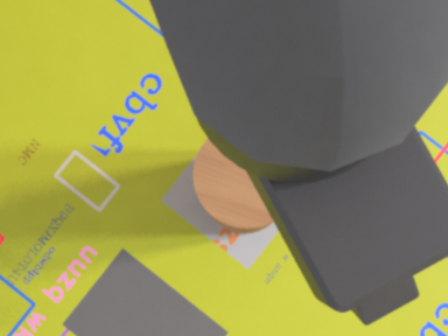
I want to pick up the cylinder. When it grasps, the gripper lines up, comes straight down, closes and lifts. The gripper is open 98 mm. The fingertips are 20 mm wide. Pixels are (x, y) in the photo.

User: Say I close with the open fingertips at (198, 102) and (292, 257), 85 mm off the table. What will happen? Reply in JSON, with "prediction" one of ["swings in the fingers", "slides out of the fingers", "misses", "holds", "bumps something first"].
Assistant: {"prediction": "holds"}
